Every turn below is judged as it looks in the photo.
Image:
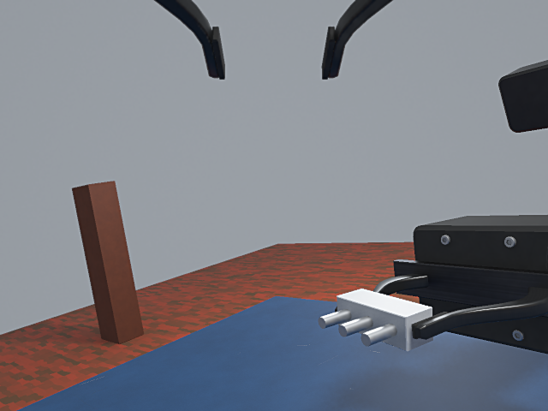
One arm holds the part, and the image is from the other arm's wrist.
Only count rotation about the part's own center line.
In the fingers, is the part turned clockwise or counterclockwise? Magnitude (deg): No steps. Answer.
clockwise, 5 deg
